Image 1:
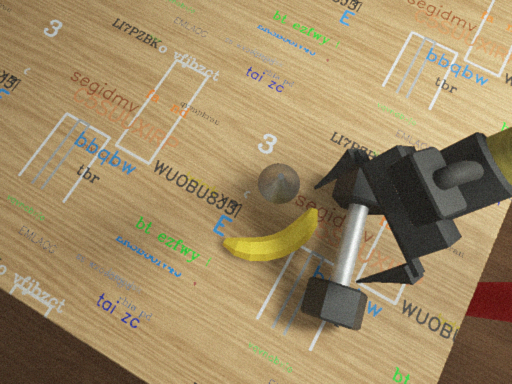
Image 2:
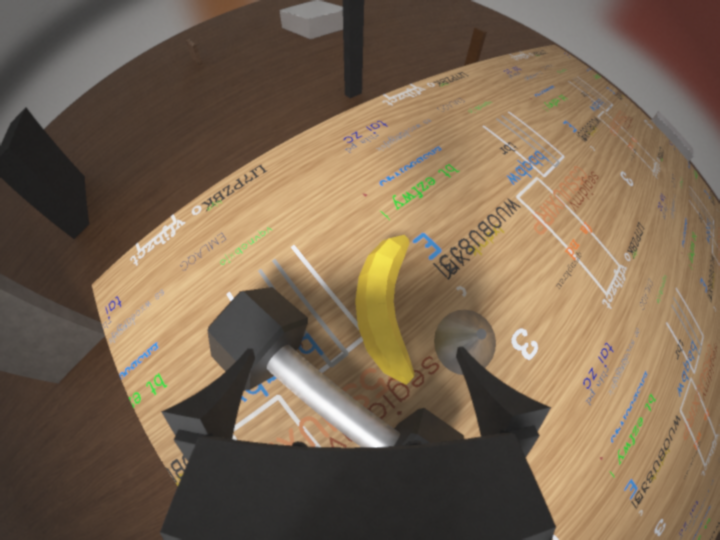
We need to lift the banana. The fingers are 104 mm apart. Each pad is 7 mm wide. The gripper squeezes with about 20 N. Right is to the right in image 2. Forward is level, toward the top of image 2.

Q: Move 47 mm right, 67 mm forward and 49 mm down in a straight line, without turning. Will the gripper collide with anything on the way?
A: No
